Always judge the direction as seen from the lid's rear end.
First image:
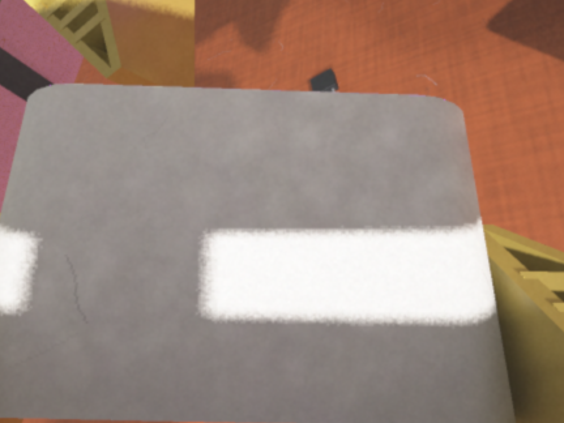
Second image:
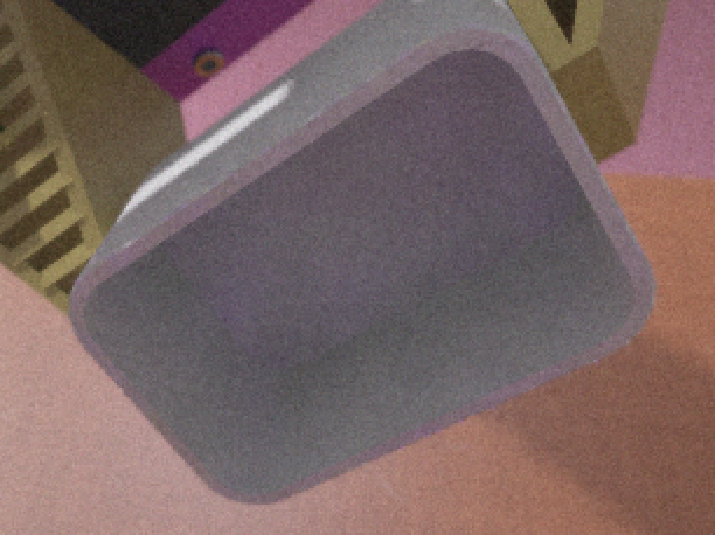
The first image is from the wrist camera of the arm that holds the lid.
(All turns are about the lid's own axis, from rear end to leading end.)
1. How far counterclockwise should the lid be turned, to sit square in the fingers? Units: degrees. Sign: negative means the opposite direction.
0
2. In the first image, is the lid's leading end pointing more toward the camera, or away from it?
Away
